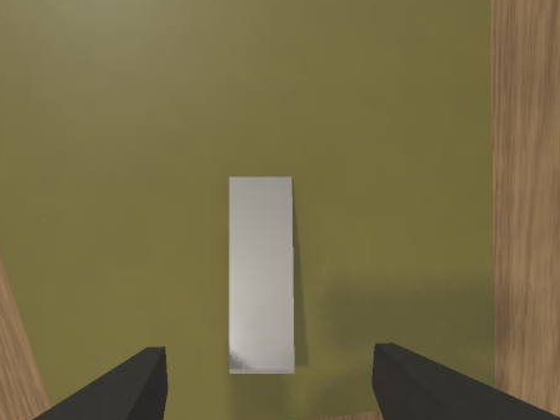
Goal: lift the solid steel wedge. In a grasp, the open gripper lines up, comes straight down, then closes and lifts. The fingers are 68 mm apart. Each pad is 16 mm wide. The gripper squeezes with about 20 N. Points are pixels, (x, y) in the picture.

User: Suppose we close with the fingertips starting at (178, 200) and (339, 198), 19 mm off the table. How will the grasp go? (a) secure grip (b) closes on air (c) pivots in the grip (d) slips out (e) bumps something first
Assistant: b
